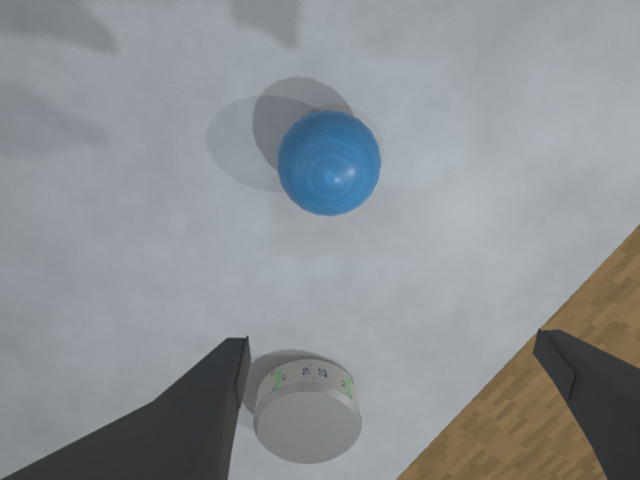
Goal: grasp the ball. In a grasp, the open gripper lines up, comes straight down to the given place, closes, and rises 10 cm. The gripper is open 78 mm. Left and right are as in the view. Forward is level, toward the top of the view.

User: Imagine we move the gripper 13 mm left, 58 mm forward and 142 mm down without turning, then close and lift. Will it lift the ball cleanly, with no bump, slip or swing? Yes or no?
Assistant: No

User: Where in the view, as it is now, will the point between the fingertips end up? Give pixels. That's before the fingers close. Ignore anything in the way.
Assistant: (331, 84)

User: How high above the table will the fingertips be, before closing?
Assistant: 32 mm

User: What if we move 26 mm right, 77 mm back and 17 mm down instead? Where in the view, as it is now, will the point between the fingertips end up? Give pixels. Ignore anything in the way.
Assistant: (437, 475)

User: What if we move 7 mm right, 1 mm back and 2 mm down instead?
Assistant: (417, 342)
